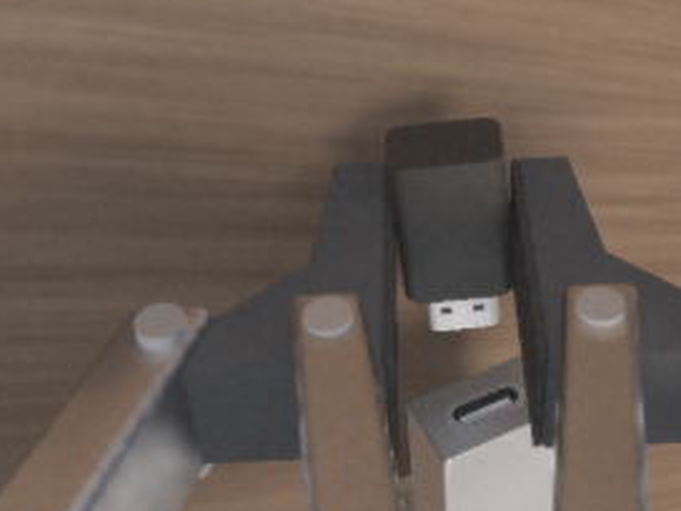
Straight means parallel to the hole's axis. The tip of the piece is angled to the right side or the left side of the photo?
It is angled to the right side.
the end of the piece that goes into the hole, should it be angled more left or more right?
left
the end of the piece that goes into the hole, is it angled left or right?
right
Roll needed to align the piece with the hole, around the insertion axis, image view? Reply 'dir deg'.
ccw 25
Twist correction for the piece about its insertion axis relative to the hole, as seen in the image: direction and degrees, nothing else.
counterclockwise 25°
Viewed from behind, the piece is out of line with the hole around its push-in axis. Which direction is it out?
Clockwise
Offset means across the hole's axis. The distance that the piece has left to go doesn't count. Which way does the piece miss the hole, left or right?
left
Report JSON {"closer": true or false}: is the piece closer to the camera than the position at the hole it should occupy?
{"closer": false}
